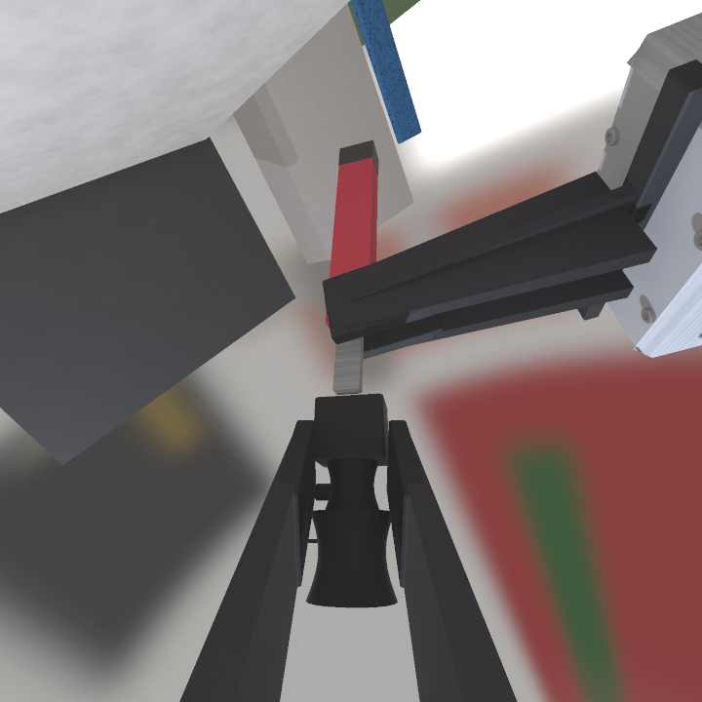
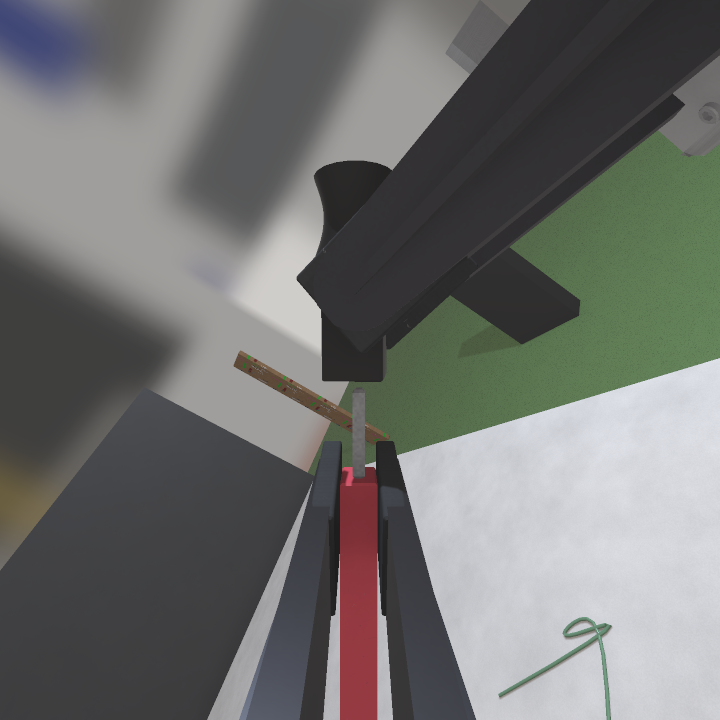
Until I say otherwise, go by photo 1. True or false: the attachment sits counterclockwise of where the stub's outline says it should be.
False.
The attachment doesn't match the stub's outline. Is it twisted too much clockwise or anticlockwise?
clockwise
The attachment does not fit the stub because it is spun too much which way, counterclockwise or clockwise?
clockwise
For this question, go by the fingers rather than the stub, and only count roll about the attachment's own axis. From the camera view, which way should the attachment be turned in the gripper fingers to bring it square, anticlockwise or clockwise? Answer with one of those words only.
clockwise
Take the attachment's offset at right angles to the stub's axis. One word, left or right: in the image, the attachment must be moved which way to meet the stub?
left
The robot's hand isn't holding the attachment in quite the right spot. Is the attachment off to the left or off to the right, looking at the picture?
It's off to the right.
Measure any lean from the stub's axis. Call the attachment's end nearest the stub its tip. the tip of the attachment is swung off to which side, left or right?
left
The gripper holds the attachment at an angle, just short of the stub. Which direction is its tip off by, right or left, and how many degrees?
Left, 2 degrees
